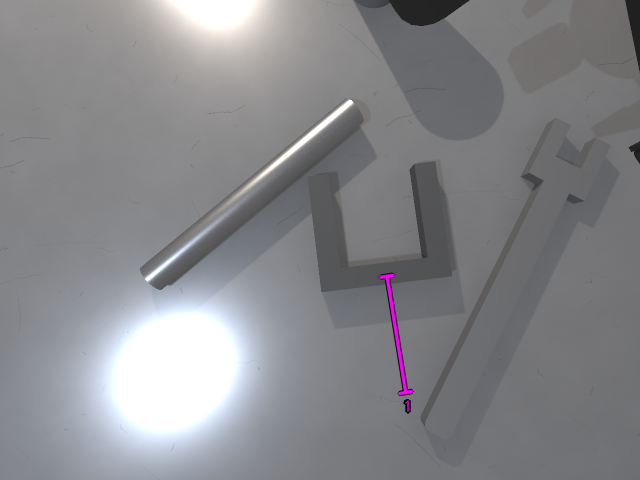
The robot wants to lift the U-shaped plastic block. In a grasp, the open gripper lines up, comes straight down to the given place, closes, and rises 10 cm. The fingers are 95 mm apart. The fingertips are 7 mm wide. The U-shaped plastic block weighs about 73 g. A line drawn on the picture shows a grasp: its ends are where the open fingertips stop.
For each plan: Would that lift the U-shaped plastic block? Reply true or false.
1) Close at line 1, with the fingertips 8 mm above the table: false
